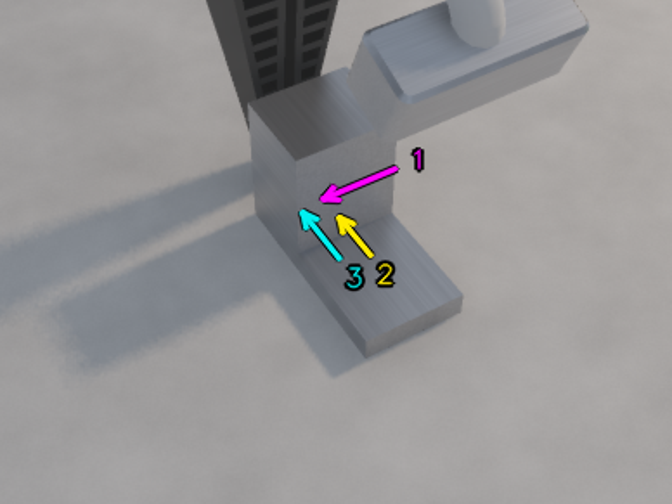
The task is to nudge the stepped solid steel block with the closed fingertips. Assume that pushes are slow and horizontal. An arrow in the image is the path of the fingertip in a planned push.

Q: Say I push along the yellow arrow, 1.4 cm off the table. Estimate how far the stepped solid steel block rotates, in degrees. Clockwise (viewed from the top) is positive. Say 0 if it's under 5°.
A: 0
